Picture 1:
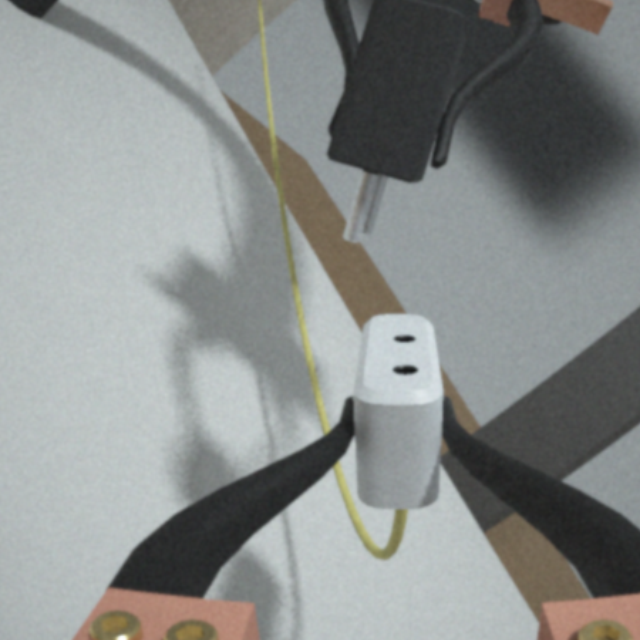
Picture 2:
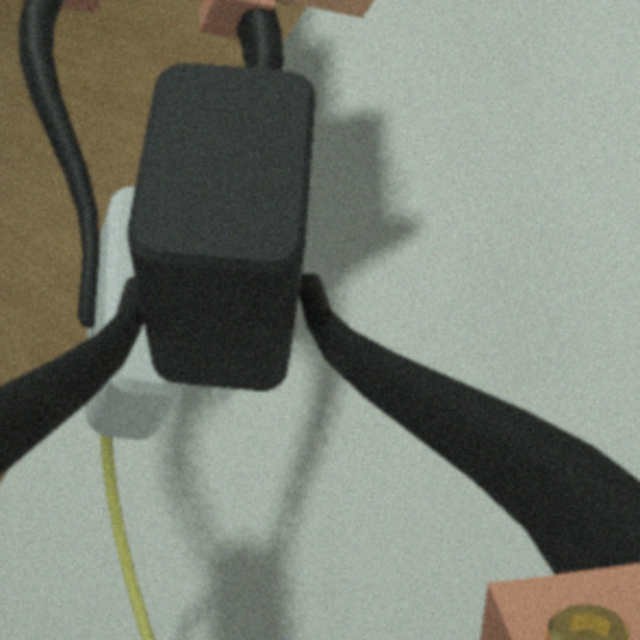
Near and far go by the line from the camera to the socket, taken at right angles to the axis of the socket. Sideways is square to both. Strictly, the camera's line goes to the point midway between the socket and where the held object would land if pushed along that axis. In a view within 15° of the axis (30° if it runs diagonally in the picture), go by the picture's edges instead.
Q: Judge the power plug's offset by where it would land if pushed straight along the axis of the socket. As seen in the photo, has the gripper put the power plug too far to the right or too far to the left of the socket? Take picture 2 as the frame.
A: It has put it too far to the right.
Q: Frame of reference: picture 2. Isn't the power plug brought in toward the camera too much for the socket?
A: Yes
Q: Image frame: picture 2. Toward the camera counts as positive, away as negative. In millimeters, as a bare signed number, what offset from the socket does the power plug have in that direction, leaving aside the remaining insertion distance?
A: 21.9
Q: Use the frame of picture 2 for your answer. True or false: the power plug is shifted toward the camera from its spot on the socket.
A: True
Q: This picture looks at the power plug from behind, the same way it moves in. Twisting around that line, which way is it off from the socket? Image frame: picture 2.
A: Clockwise.
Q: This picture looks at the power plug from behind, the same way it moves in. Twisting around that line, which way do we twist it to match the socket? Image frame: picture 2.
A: Counterclockwise.
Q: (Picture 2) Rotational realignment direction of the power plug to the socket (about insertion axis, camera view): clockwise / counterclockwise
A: counterclockwise
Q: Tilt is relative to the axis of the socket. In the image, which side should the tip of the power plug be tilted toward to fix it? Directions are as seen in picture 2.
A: Left
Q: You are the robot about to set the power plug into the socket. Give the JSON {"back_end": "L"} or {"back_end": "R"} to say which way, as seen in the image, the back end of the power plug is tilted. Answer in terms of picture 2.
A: {"back_end": "L"}
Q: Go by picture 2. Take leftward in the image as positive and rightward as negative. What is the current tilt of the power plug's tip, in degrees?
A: -14°
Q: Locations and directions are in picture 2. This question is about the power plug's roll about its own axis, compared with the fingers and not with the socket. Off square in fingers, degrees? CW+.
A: +7°
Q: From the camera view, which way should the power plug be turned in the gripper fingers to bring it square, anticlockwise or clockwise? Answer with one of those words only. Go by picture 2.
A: anticlockwise
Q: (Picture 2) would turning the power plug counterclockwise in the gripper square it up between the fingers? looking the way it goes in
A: yes
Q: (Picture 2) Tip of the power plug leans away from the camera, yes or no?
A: Yes
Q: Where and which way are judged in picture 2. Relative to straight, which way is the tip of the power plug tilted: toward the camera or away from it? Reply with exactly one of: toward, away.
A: away
